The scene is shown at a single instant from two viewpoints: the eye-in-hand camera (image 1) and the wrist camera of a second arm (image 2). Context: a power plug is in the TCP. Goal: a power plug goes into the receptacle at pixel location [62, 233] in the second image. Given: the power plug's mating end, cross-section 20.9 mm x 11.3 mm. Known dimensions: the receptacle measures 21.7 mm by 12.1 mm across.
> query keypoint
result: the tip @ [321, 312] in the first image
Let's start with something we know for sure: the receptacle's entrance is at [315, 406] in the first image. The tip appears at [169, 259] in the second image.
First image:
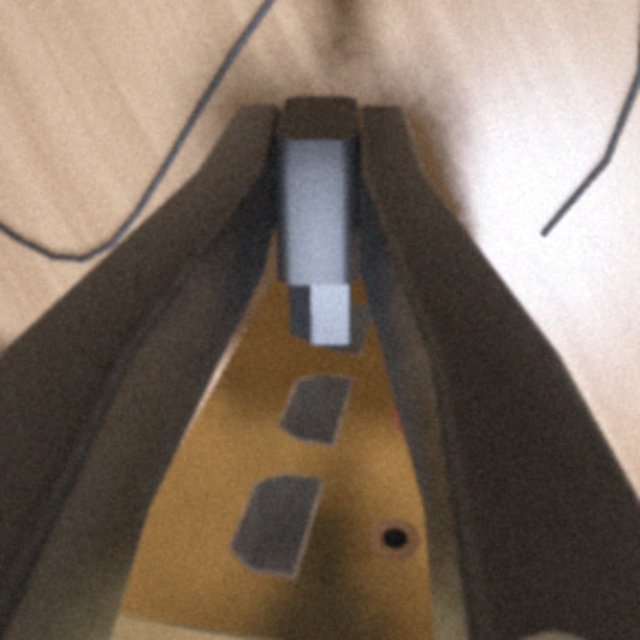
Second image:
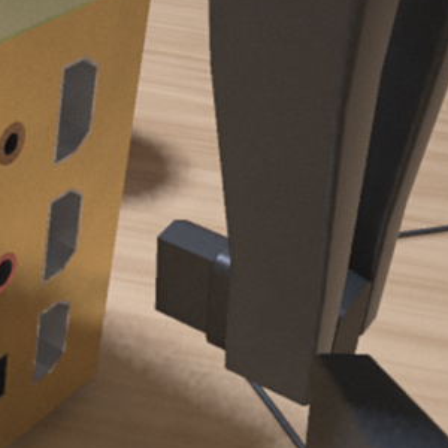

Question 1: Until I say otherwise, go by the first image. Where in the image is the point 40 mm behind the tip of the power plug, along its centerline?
[318, 125]

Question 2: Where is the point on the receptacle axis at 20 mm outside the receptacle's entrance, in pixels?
[315, 329]

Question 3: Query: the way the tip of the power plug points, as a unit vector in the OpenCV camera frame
[-0.01, 0.94, 0.35]

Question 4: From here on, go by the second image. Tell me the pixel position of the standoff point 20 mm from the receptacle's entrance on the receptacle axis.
[133, 268]

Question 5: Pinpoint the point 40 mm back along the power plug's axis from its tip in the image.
[339, 335]

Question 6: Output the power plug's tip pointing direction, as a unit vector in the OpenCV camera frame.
[-0.80, -0.42, 0.43]

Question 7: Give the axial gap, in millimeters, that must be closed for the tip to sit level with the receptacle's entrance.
30.3 mm

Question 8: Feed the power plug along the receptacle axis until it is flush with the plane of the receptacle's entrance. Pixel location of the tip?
[57, 205]

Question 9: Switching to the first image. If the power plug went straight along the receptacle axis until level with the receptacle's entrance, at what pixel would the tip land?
[321, 436]

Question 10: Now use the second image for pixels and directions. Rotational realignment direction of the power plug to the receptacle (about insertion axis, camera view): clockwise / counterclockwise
clockwise

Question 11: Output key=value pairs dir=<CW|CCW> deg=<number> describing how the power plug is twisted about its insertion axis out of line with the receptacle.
dir=CCW deg=10

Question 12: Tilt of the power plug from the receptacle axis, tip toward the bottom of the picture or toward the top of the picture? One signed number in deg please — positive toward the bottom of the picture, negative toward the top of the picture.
+2

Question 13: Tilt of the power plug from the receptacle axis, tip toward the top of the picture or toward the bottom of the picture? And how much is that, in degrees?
Down, 2°

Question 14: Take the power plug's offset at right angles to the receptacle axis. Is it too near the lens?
Yes

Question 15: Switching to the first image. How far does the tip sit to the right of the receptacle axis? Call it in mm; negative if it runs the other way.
+1.2

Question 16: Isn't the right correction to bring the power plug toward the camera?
No

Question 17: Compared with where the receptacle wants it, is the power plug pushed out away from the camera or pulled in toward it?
Pulled in
